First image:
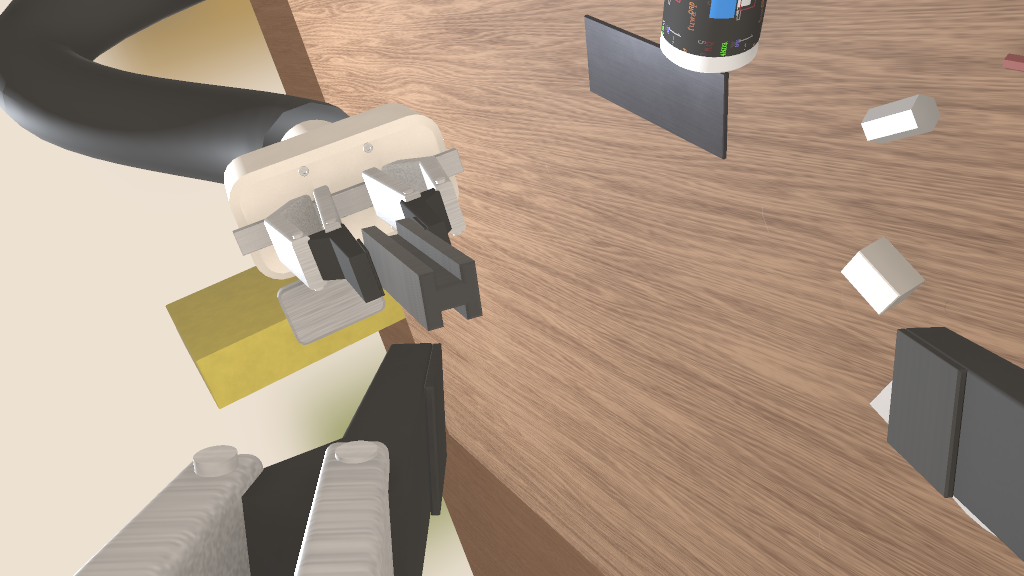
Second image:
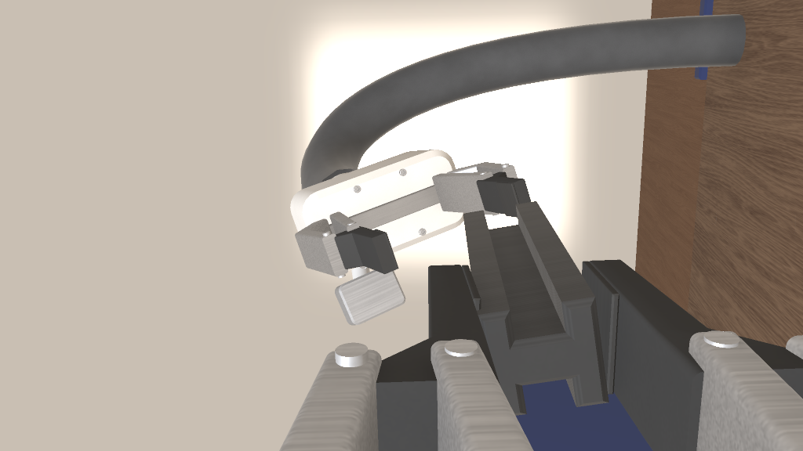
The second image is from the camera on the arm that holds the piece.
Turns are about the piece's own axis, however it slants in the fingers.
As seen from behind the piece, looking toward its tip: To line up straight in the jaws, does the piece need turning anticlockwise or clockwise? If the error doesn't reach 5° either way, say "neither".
clockwise
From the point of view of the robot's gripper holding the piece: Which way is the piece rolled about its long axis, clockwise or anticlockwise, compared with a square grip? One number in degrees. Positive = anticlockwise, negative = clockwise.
9
